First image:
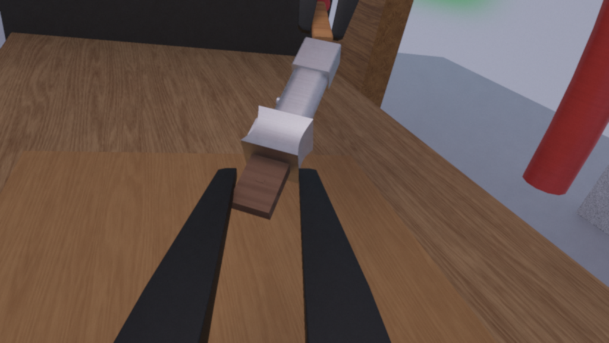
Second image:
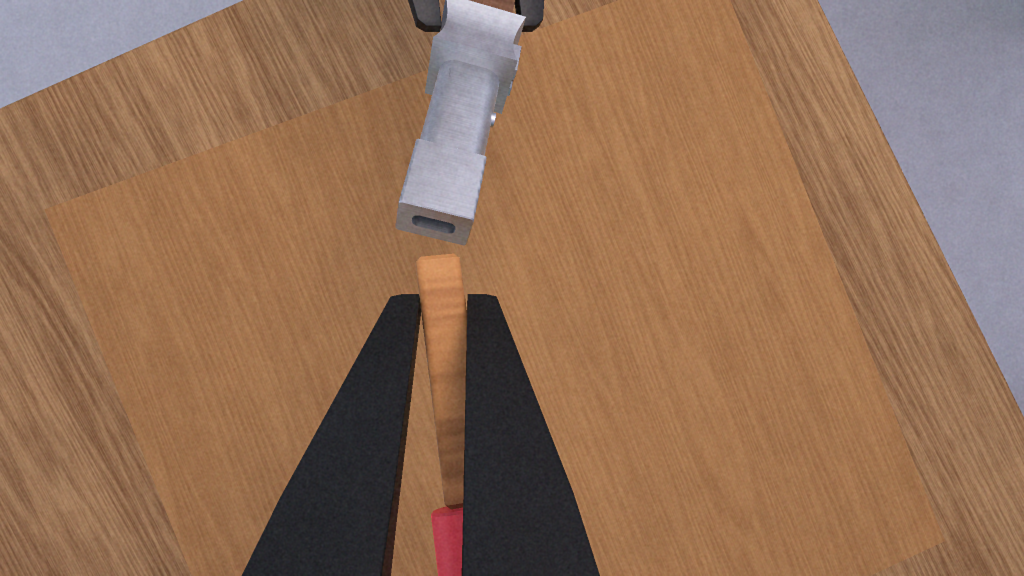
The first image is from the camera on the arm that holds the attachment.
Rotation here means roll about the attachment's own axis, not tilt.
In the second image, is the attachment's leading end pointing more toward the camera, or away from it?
toward
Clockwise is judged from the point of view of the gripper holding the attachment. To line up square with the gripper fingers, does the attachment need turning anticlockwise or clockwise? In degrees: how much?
3 degrees clockwise
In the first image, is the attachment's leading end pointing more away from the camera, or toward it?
away
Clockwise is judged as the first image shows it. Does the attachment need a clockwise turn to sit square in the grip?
yes
